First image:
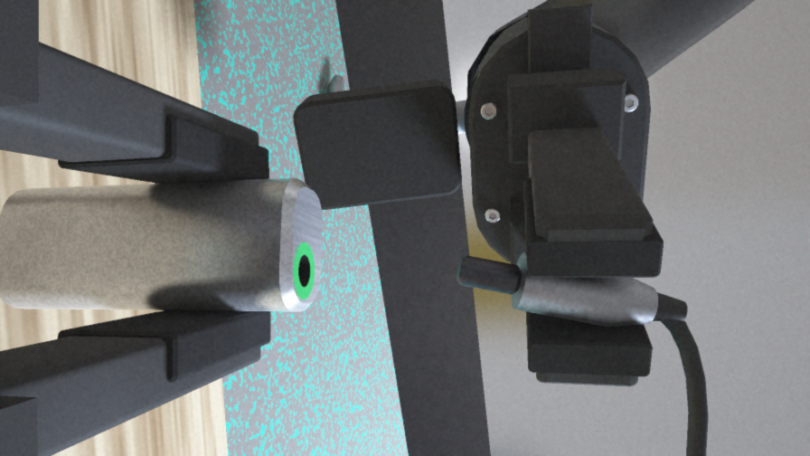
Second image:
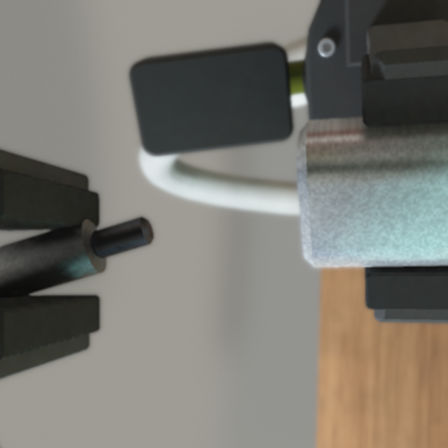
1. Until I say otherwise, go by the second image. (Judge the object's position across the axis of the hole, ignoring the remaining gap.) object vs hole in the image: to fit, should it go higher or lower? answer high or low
high
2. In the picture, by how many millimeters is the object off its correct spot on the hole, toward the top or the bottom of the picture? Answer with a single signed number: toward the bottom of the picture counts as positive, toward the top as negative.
+1.5 mm
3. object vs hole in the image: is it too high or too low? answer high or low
low
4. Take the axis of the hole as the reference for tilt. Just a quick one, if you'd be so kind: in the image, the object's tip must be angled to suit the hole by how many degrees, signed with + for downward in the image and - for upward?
+15°
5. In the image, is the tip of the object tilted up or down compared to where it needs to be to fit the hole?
up
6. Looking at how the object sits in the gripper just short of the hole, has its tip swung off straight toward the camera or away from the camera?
Its tip has swung 6° away from the camera.
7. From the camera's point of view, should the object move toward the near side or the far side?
Toward the far side.
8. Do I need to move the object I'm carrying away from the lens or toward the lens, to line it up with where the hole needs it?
I need to move it away from the lens.
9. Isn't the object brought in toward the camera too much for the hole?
Yes
